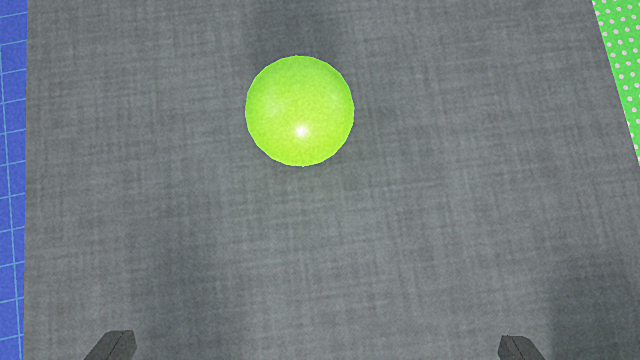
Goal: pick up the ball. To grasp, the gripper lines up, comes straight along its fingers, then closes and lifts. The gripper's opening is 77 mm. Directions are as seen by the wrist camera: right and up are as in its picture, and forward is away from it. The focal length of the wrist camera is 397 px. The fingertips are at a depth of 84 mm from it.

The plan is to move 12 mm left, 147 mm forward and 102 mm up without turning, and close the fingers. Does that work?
No.

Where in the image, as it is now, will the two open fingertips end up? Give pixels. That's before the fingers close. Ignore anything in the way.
[233, 62] and [365, 64]

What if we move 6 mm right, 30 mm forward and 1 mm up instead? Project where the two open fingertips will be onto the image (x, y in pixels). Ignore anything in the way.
[203, 294] and [472, 297]

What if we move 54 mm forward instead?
[207, 276] and [428, 279]

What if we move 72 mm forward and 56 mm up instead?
[220, 122] and [416, 125]

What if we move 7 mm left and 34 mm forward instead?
[166, 292] and [424, 295]

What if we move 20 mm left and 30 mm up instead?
[39, 199] and [402, 204]
